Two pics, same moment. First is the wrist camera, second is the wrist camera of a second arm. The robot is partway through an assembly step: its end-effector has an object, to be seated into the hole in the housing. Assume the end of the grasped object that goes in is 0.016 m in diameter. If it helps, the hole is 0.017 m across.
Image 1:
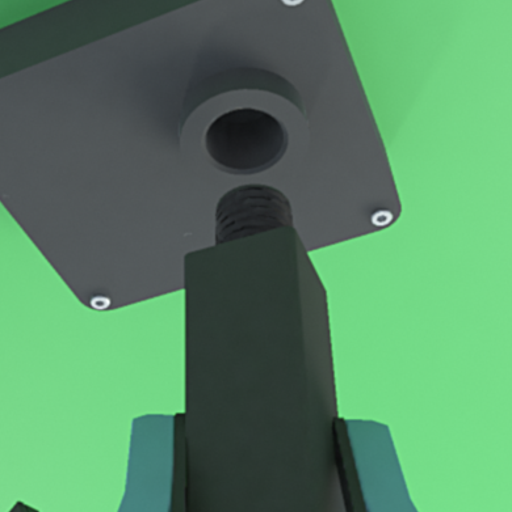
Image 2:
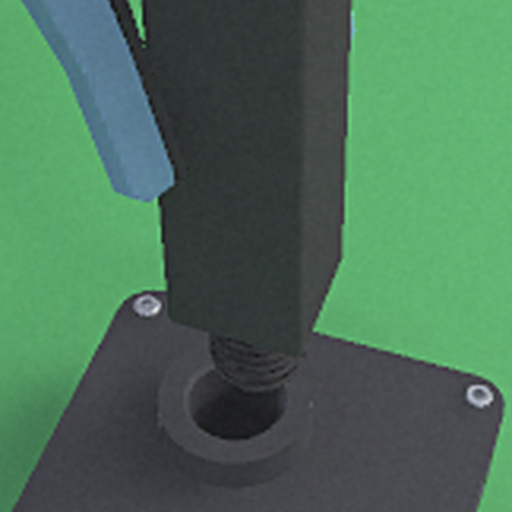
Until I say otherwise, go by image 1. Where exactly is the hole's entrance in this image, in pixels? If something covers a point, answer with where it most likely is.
(244, 142)
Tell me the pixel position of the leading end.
(253, 209)
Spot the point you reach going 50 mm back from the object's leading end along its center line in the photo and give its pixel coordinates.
(264, 425)
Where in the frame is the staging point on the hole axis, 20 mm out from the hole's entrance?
(250, 206)
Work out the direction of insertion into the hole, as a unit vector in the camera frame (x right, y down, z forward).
[-0.01, -0.68, 0.74]
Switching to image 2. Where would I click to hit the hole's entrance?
(234, 398)
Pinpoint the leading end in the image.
(258, 355)
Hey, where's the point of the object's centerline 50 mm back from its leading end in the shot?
(252, 123)
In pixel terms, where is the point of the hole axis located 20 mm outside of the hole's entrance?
(230, 324)
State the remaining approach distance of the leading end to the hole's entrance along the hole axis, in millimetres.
15 mm
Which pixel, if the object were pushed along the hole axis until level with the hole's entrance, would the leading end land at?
(259, 411)
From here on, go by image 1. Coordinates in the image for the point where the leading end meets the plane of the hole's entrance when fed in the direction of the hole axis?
(248, 160)
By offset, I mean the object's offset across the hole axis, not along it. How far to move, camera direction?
5 mm toward the camera.
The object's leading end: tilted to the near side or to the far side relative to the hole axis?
near side
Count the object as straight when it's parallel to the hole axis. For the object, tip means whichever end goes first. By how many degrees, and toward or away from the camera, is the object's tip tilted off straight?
1.9 degrees, toward the camera.
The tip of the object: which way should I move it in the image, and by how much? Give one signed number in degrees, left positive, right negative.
2.0°
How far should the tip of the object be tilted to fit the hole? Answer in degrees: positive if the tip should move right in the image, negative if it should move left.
-2.0°
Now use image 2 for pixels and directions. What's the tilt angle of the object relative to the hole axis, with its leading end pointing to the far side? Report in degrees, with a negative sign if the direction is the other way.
+2.8
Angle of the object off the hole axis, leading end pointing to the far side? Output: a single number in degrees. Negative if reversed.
+2.8
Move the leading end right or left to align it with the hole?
left
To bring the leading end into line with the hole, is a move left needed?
yes
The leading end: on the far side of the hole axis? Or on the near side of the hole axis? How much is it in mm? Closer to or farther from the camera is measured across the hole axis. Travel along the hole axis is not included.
near side, 3 mm
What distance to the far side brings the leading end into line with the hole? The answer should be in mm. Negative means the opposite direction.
+3
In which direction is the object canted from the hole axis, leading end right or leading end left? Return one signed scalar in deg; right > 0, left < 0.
-0.2
